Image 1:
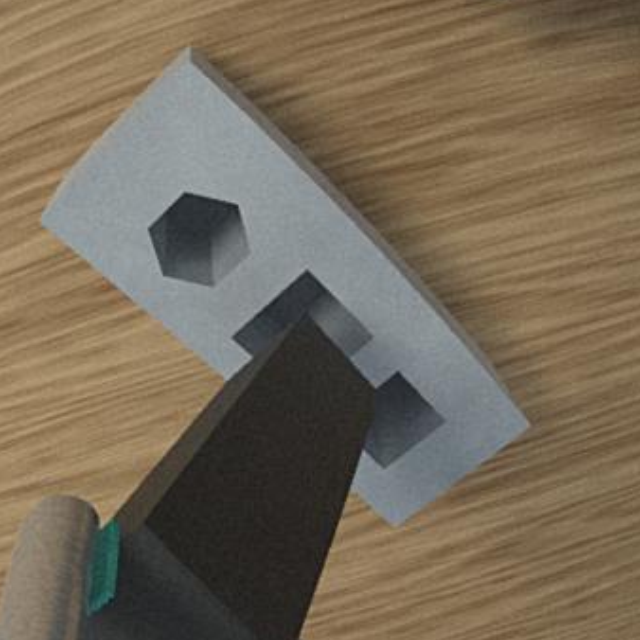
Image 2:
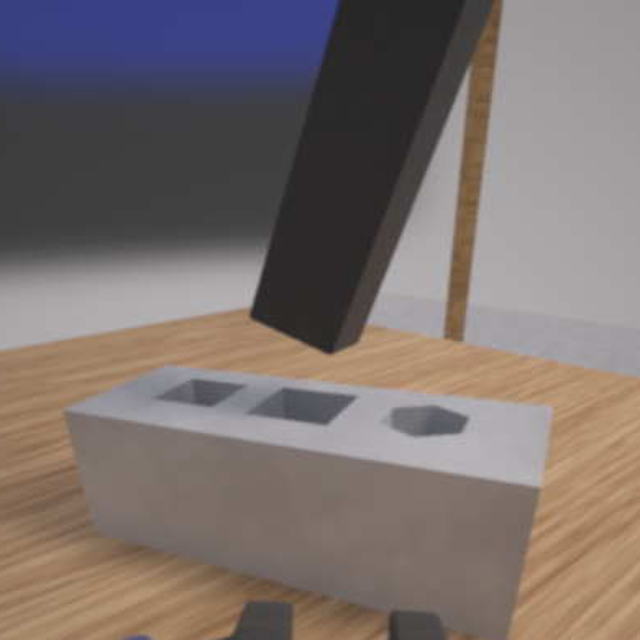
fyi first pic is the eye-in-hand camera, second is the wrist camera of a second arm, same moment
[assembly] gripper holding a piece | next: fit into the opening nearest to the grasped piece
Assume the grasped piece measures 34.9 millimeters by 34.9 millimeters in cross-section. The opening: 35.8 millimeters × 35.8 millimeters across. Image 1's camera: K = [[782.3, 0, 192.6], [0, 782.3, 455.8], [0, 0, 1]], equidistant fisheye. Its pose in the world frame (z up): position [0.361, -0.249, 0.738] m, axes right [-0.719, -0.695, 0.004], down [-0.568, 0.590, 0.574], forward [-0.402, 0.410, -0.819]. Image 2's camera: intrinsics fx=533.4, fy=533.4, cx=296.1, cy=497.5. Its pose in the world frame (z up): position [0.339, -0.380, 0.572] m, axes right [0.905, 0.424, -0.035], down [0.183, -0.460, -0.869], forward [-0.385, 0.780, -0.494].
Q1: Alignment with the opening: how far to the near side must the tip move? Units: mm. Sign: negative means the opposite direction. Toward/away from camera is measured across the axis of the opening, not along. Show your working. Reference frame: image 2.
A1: Image 2: tip at (305, 332), opening at (303, 404)
Image 1: tip at (303, 385), opening at (303, 336)
Let g be the gap along the axis, d the offset away from image 2's camera, and s the offset to the right in image 2
s ≈ 1.9 mm
In image 2 it looks 27.8 mm out along the axis: 0.94 g + 0.34 d = 27.8
In image 1 it looks -4.1 mm across the axis (right is positive): -0.61 d - 0.79 s = -4.1
Solving: g = 28.0 mm, d = 4.3 mm
So: 4.3
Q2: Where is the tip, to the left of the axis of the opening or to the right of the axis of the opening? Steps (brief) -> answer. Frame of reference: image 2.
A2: Tip at (305, 332), opening at (303, 404)
Gap along the axis ≈ 28.1 mm
Pushed straight in, it lands at (307, 401)
Its miss has a component of 4.7 px right
Scale that way ≈ 2.41 px/mm
Offset = 4.7 / 2.41 = 2.0 mm
So: Right
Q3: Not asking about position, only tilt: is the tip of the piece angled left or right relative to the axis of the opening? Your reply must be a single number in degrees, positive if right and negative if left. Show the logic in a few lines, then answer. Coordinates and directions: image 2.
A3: Tip at (305, 332)
50 mm back along its center line: (353, 193)
If it were straight, that would be at (302, 184)
The difference has a component of 51.6 px right
At about 2.89 px/mm, that's 51.6 / 2.89 = 17.9 mm
Its back end leans asin(17.9 / 50) = 21° that way, so its tip points left
So: -21
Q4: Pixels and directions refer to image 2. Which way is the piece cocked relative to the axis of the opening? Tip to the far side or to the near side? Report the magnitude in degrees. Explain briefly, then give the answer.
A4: If it were straight, the piece would be seen about 78° from end-on
It's seen about 77° from end-on
Its back end leans 78 - 77 = 1° to the near side, so its tip points to the far side
So: Far side, 1°
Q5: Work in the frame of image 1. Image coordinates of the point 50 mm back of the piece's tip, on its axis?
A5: (265, 451)
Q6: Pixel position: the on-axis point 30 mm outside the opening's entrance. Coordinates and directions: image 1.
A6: (315, 379)
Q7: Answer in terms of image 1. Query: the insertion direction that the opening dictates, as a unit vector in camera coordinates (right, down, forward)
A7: [0.00, -0.57, 0.82]
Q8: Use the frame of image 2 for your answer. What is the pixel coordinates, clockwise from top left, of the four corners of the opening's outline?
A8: (243, 414), (283, 387), (358, 395), (326, 425)
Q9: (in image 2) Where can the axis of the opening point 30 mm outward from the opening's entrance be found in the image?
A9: (300, 330)
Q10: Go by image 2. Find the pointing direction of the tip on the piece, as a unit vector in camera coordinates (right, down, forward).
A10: [-0.32, 0.81, 0.49]
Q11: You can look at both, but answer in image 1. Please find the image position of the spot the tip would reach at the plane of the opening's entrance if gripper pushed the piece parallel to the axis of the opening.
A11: (293, 345)
